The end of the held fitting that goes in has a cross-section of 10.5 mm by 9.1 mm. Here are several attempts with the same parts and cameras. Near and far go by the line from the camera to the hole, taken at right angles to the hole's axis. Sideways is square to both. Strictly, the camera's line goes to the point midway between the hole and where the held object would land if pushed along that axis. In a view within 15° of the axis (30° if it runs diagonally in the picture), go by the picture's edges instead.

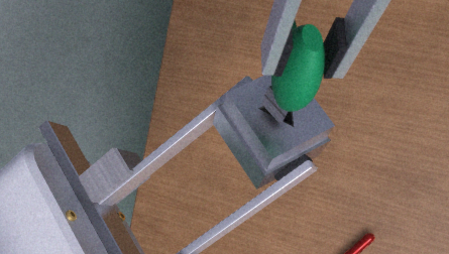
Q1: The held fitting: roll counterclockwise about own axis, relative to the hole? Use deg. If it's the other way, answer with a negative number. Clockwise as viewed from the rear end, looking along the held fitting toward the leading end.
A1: -23

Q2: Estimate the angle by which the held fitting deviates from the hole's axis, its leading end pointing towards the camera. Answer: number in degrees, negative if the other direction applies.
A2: 0

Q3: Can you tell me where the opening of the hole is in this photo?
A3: (280, 109)

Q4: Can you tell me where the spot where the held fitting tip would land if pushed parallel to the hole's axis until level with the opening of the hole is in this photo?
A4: (275, 113)

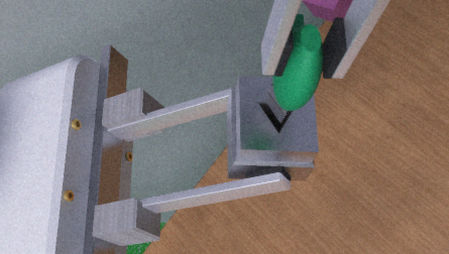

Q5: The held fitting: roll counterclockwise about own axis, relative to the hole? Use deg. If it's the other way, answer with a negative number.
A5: 0

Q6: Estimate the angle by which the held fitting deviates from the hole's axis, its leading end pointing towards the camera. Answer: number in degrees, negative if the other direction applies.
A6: 0

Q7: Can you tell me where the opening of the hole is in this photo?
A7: (277, 113)

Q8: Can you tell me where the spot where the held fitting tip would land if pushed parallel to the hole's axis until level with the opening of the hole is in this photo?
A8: (277, 113)
